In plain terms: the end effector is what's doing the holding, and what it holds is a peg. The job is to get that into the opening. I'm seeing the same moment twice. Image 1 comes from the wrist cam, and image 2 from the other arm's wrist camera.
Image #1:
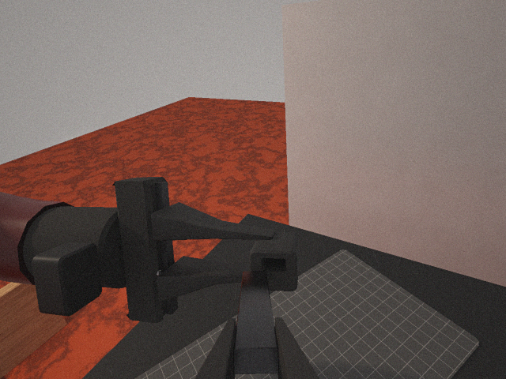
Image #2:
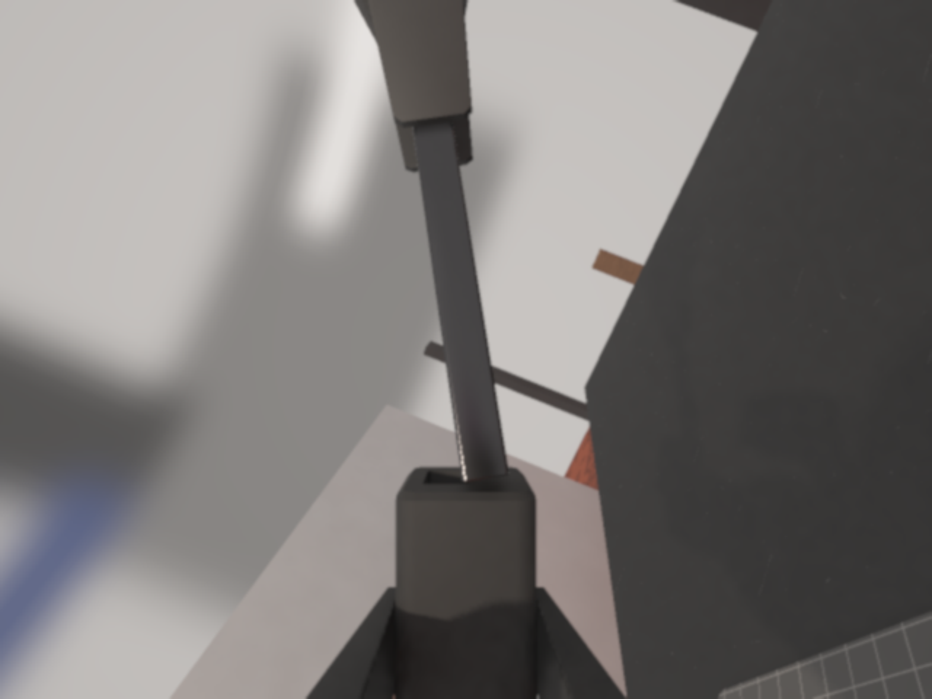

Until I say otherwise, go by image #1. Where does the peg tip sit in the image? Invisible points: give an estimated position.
(254, 277)
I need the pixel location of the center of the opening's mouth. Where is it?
(273, 265)
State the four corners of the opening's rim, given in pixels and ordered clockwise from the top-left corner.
(261, 257), (285, 258), (286, 272), (261, 271)
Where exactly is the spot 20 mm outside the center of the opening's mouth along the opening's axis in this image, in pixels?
(269, 278)
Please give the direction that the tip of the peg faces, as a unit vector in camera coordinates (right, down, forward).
[0.00, 0.00, 1.00]
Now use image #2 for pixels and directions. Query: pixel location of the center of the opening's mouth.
(446, 477)
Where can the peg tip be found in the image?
(485, 478)
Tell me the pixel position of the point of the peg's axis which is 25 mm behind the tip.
(467, 360)
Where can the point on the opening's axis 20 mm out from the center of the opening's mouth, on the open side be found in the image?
(446, 389)
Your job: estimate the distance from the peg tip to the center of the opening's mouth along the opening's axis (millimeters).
2 mm
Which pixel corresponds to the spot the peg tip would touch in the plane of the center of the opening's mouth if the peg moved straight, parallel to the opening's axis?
(485, 489)
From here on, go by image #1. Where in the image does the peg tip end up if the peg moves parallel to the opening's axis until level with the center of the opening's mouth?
(255, 276)
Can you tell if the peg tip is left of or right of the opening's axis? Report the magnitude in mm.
left, 9 mm
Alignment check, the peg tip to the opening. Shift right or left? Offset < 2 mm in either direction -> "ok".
right
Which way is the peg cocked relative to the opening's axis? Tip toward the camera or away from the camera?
away
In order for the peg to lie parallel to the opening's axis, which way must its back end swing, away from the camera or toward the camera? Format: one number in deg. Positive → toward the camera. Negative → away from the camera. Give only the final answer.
-12
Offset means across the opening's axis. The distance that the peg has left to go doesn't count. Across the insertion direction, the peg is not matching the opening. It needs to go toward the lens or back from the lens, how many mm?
Toward the lens, 12 mm.
